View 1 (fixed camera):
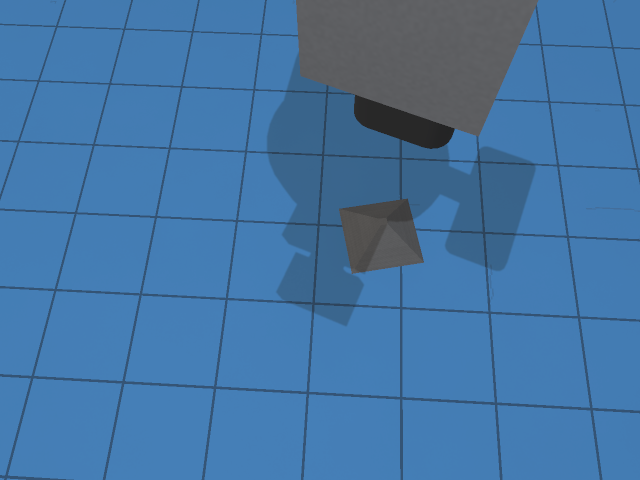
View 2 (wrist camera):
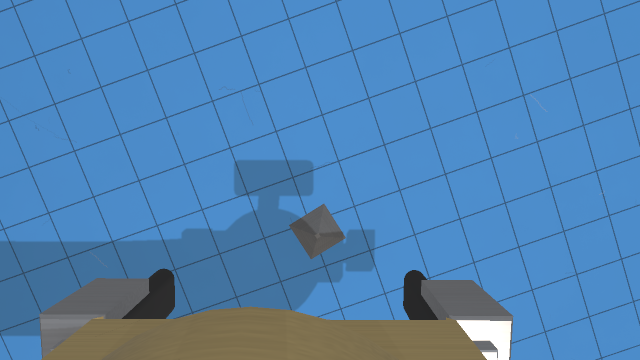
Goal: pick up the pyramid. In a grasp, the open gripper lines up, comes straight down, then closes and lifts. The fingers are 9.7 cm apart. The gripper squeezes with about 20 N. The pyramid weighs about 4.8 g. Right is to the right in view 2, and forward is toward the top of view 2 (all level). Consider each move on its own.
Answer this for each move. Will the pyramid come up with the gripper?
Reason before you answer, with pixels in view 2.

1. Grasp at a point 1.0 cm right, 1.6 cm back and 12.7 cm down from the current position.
Open fingertips: (248, 247) and (377, 248)
Their height above the table: 1.0 cm
Way in: clear.
The fingers overlap it by 0.3 cm from their tips.
They meet a corner or a slope.
That's too steep for friction to hold.
Answer: No

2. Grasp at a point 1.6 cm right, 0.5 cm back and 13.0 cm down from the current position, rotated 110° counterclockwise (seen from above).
Open fingertips: (300, 172) and (342, 290)
Their height above the table: 0.8 cm
Way in: clear.
The fingers overlap it by 0.6 cm from their tips.
They meet a corner or a slope.
That's too steep for friction to hold.
Answer: No
